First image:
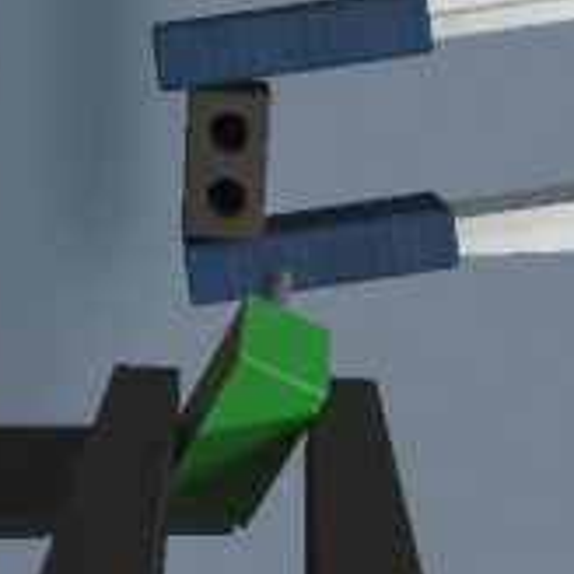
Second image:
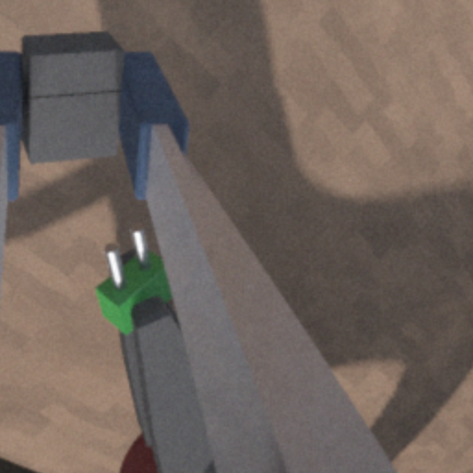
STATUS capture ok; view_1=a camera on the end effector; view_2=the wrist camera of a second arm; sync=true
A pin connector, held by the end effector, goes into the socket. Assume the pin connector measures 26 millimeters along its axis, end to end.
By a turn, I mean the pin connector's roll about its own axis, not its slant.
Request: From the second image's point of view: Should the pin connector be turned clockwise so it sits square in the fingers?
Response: Yes
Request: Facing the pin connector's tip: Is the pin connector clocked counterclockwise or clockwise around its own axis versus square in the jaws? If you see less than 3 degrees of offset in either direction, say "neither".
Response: Counterclockwise
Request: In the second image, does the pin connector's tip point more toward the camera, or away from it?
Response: Toward
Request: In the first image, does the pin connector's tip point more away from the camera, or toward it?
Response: Away
